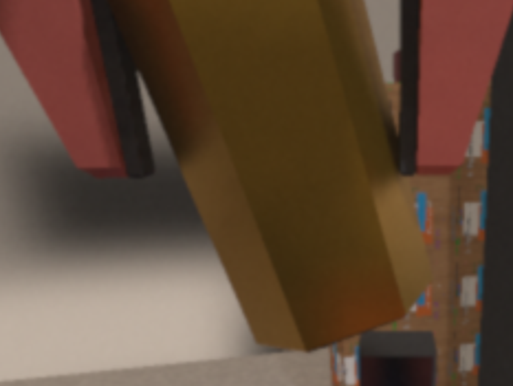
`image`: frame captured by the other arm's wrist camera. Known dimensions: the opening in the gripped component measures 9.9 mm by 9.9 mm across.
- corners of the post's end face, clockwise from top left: (360, 331), (432, 330), (438, 356), (357, 356)
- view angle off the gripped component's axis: 75°
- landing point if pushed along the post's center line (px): (346, 343)
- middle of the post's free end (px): (397, 342)
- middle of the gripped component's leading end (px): (345, 313)
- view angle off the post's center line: 71°
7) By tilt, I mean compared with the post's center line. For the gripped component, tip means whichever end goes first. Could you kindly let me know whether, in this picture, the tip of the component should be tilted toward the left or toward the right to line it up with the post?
The tip should be tilted toward the left.
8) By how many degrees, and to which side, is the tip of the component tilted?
17° to the right
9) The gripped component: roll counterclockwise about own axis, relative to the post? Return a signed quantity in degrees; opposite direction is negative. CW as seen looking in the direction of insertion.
11
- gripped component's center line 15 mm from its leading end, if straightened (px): (339, 172)
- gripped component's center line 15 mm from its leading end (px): (300, 179)
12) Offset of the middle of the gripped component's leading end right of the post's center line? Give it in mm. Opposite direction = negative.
-6.3
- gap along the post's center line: 3.6 mm
